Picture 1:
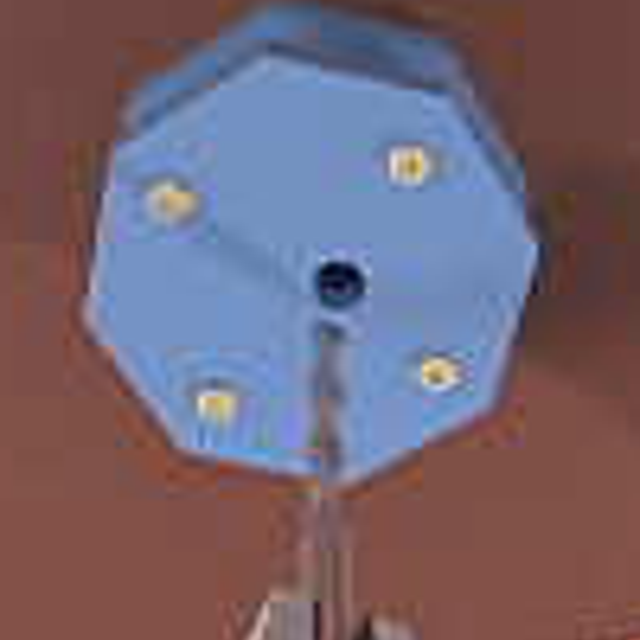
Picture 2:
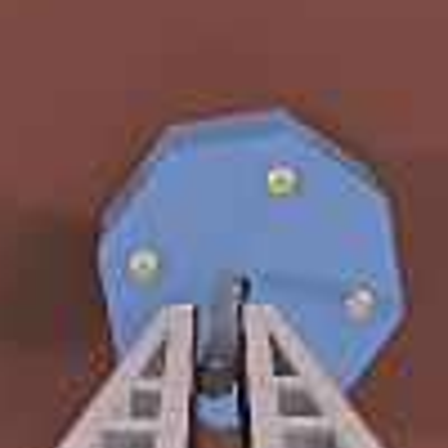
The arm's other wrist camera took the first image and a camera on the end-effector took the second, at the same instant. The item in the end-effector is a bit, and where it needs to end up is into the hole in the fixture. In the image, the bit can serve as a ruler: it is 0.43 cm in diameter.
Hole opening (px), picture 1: (338, 286)
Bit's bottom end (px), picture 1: (329, 329)
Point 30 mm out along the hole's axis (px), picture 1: (334, 413)
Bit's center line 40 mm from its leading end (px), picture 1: (324, 563)
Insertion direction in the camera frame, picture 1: [0.02, -0.60, 0.80]
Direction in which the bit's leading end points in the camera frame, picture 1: [0.01, -0.70, 0.71]
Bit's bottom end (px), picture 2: (230, 274)
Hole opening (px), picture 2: (233, 291)
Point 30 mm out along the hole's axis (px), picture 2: (241, 362)
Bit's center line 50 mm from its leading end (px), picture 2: (220, 354)
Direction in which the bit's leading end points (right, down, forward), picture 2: [0.00, -0.05, 1.00]
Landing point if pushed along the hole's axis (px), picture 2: (229, 268)
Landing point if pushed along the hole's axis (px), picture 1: (329, 318)
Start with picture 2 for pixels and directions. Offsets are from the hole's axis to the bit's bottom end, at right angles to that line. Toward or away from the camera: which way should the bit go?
Away from the camera
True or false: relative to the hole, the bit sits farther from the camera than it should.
False
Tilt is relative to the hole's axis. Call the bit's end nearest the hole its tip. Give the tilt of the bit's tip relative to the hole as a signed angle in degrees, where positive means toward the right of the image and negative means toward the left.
+3°
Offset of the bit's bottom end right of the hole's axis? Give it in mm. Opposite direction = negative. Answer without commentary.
-0.1
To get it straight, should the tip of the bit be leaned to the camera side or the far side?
Lean it 8° to the camera side.
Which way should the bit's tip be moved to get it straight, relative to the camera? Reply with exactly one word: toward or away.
toward
